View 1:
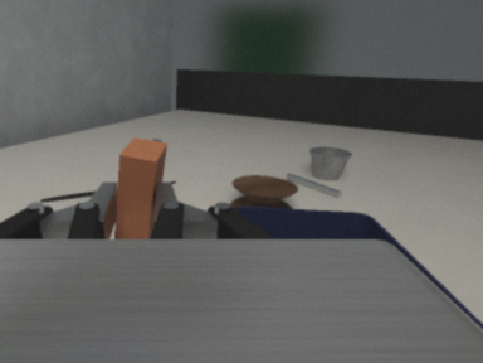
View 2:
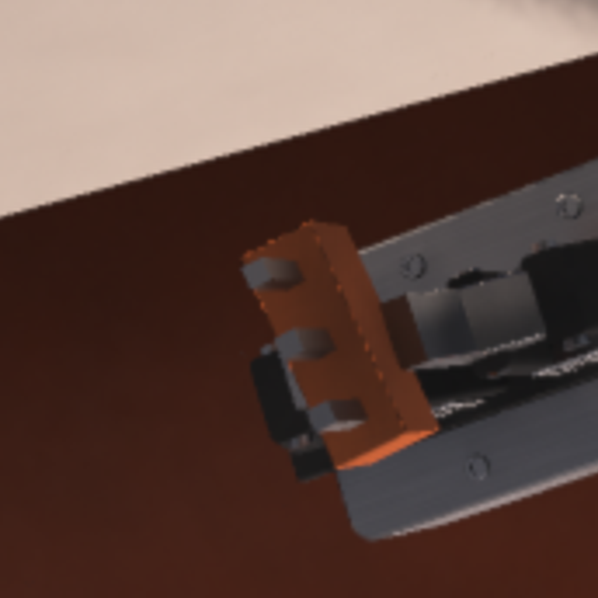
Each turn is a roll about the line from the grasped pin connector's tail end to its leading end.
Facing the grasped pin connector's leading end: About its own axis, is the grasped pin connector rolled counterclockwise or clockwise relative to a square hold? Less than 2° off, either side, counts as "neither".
Counterclockwise
